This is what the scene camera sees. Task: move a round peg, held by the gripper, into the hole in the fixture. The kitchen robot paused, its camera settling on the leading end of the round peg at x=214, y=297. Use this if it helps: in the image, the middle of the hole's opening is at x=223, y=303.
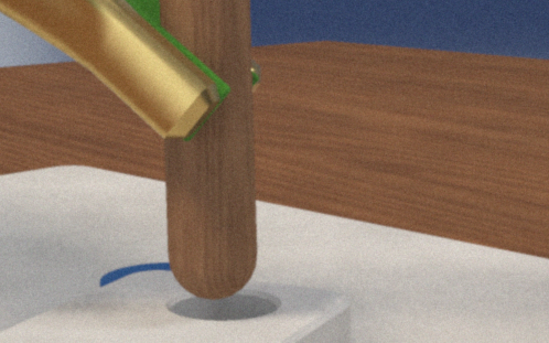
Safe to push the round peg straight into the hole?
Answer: Not yet. Move the round peg 1.6 mm right and 6.1 mm to the far side. Then guide it straight in.
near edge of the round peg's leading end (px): x=214, y=299
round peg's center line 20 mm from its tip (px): x=210, y=176
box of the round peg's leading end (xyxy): [205, 294, 222, 299]
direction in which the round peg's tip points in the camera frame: [0.03, 1.00, 0.05]
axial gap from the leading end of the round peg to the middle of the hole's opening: 2.8 mm
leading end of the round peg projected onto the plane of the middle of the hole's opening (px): x=214, y=314
